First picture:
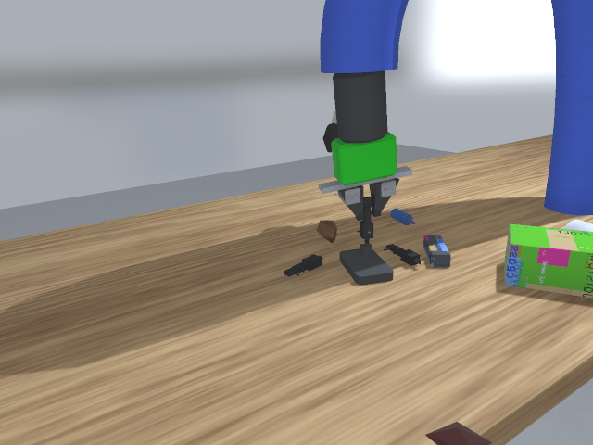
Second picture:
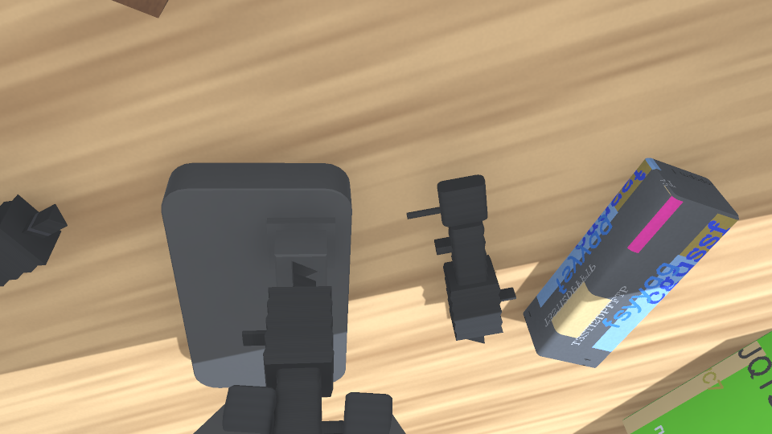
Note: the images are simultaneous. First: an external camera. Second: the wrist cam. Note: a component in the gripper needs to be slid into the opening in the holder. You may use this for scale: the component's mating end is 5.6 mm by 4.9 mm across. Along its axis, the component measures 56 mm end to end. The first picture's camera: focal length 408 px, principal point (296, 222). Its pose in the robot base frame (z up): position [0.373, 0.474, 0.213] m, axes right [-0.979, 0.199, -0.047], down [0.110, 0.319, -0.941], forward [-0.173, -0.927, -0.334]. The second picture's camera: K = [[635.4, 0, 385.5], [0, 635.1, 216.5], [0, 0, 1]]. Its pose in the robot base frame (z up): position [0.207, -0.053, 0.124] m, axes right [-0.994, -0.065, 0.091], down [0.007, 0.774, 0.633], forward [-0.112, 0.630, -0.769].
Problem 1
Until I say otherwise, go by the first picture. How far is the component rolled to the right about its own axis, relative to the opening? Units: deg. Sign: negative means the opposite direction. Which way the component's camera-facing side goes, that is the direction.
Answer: 0
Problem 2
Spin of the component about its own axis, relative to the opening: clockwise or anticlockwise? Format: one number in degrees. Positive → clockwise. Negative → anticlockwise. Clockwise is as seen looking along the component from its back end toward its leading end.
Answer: 0
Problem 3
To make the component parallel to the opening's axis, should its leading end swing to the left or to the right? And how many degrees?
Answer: 0 degrees
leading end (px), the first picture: (366, 242)
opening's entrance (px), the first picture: (366, 244)
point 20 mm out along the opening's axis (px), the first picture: (366, 229)
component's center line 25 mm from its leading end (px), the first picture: (366, 223)
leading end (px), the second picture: (301, 280)
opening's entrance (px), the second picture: (301, 272)
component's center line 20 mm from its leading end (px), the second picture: (299, 353)
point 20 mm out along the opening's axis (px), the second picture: (300, 342)
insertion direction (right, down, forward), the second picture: [-0.09, -0.63, 0.77]
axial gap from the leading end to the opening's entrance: 2.7 mm
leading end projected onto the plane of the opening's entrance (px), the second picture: (301, 272)
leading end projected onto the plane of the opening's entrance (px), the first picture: (366, 244)
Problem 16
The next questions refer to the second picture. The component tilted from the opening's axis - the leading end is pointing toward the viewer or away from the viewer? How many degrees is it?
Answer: 0 degrees
